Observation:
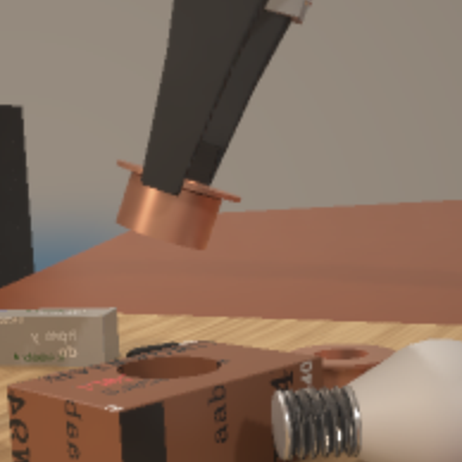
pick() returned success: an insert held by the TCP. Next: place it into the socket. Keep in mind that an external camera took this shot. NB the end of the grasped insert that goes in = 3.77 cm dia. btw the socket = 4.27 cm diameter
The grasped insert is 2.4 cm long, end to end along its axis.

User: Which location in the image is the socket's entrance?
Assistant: (168, 367)
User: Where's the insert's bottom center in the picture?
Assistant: (160, 235)
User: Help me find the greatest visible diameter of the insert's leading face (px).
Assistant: 94 px
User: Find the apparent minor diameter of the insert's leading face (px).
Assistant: 8 px
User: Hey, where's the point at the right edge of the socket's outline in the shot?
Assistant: (221, 364)
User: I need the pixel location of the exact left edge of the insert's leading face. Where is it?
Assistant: (115, 221)
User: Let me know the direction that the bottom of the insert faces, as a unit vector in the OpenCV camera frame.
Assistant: [-0.28, 0.94, 0.18]
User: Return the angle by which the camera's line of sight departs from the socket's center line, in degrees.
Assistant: 78°
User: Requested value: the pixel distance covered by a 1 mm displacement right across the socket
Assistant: 2.5
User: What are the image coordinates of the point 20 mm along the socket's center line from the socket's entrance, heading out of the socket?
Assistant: (165, 318)
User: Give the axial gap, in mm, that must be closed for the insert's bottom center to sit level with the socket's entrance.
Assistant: 53.9 mm
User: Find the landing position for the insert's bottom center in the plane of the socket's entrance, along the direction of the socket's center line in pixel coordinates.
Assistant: (168, 367)
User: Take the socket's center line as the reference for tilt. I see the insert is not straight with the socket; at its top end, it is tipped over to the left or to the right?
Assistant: It is tipped to the right.
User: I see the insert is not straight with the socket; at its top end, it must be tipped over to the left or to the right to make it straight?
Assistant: It must be tipped to the left.
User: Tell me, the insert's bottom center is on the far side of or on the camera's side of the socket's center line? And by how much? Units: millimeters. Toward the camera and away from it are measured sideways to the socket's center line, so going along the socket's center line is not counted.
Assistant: Hard to tell from this view: somewhere between 8.0 mm to the camera's side and 12.0 mm to the far side. I'd look again from closer, or from another side.
